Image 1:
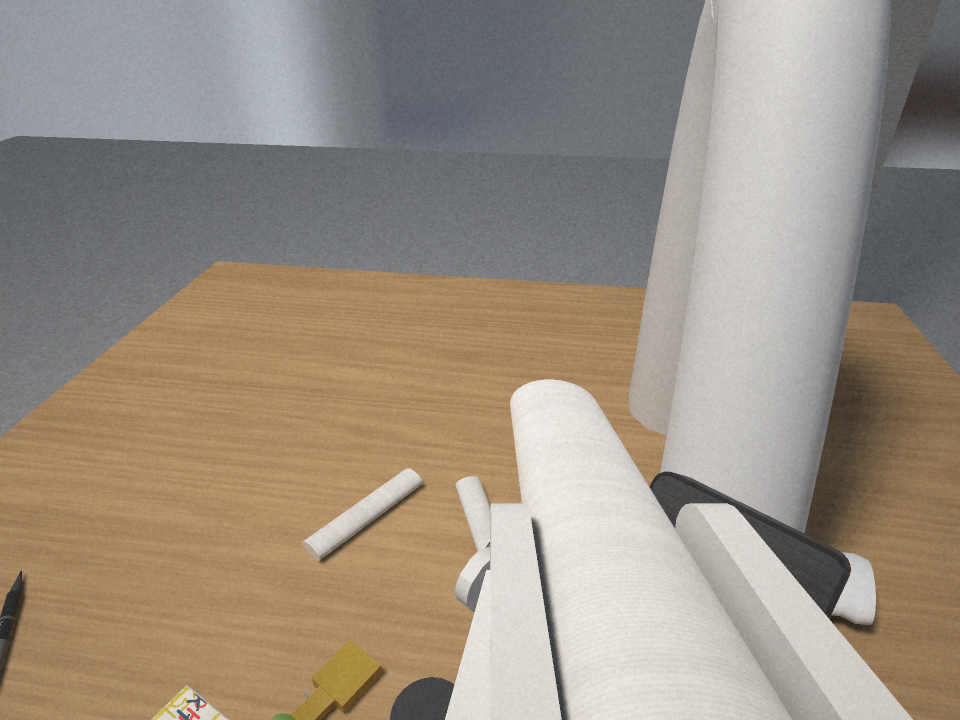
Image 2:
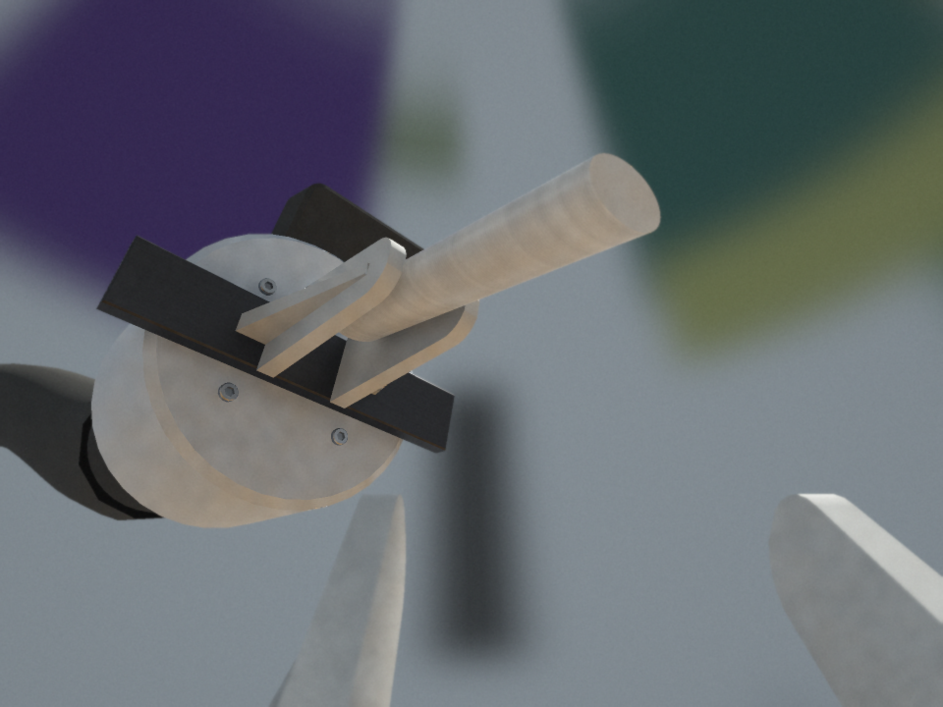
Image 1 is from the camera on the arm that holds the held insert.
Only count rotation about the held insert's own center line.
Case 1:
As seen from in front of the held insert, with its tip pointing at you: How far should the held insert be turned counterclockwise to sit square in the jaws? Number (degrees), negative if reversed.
-8
